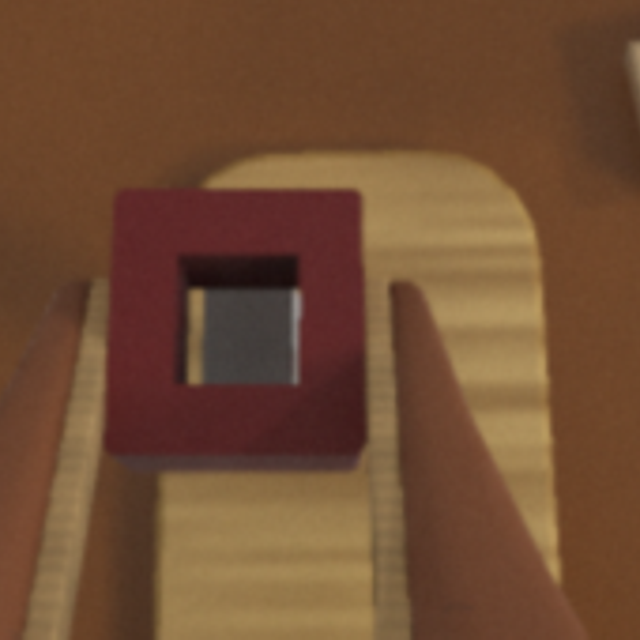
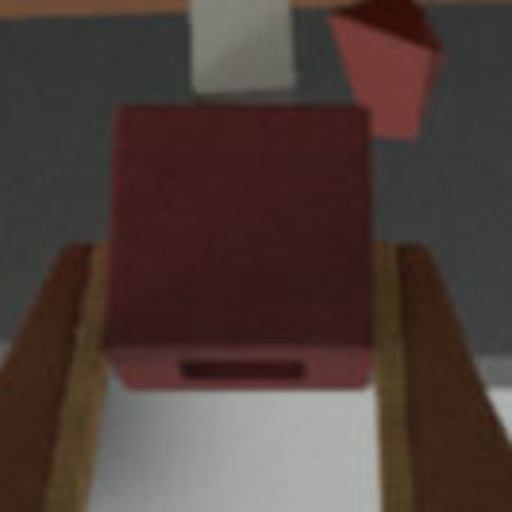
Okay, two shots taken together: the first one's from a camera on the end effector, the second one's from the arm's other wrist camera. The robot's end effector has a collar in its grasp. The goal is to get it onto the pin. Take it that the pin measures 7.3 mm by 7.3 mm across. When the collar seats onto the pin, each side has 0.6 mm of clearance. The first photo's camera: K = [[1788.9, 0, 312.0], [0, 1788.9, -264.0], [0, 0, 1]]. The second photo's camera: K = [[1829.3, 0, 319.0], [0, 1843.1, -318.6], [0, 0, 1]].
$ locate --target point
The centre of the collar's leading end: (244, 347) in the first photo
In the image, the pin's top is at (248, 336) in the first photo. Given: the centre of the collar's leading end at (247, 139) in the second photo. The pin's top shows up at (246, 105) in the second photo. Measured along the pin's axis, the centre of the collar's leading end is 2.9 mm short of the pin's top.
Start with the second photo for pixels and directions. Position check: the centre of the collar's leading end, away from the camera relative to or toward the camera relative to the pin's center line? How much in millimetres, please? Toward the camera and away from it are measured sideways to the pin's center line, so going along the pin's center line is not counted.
1.2 mm toward
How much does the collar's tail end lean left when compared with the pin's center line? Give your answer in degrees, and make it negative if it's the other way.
+4
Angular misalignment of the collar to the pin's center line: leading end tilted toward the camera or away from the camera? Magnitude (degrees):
0 deg
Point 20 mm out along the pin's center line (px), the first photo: (219, 299)
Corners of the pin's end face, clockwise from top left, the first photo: (203, 289), (294, 288), (294, 385), (201, 386)
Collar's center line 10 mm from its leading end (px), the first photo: (239, 329)
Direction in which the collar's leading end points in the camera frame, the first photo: [0.00, 0.44, 0.90]
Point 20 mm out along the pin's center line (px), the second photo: (259, 389)
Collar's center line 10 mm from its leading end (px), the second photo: (244, 281)
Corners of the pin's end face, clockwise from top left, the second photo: (193, 93), (294, 86), (296, 116), (200, 122)
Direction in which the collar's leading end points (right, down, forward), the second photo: [0.00, -0.87, 0.49]
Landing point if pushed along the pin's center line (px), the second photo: (245, 100)
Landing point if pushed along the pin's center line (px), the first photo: (248, 352)
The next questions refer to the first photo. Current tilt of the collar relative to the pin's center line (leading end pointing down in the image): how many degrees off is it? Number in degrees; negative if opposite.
0
